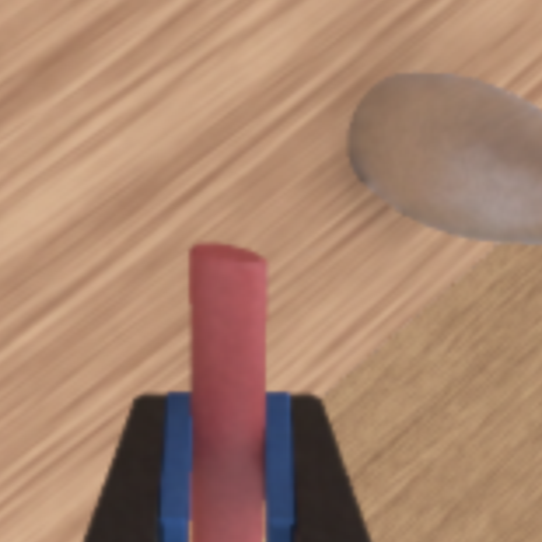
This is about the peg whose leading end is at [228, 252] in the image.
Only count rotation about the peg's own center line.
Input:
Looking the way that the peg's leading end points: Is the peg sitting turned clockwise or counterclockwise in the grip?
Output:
counterclockwise

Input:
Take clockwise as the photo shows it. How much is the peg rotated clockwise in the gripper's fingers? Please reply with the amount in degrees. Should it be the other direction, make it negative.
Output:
+25
